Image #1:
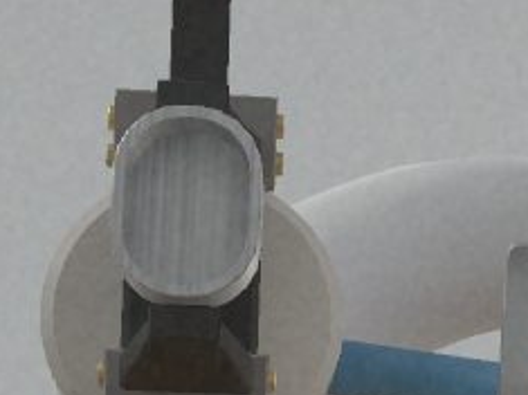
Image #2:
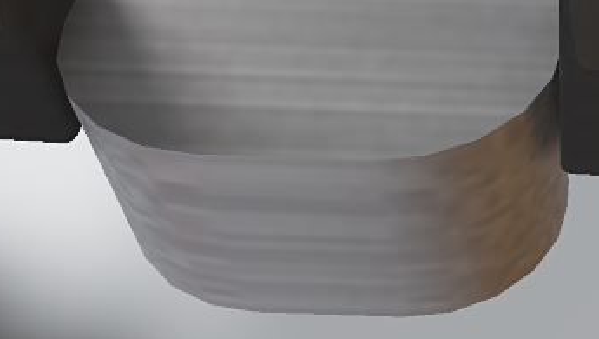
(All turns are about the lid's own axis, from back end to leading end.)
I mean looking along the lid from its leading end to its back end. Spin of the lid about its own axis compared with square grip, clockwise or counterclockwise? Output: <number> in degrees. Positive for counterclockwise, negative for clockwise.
-1
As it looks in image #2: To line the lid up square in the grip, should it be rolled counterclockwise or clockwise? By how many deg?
Clockwise, 1°
